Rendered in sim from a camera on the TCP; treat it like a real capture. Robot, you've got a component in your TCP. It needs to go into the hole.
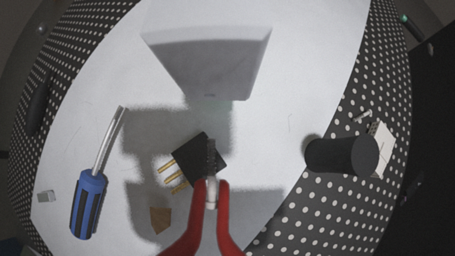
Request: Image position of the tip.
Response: [211, 138]
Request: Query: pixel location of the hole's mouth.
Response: [209, 95]
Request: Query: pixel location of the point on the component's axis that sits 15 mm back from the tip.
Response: [212, 185]
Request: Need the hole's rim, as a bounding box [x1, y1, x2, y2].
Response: [204, 93, 215, 97]
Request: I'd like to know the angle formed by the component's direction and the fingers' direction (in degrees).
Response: 46.2
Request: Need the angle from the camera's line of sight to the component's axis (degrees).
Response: 82.9
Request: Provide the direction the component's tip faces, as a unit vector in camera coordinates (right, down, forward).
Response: [-0.02, -0.98, 0.18]
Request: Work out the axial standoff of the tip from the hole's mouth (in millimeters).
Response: 15.5
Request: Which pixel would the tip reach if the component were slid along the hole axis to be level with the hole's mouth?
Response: [212, 93]
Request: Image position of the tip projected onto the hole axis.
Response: [208, 139]
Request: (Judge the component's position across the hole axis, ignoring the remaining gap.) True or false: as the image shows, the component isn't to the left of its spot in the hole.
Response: True
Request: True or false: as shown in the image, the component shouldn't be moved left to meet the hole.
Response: False
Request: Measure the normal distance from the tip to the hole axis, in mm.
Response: 2.9
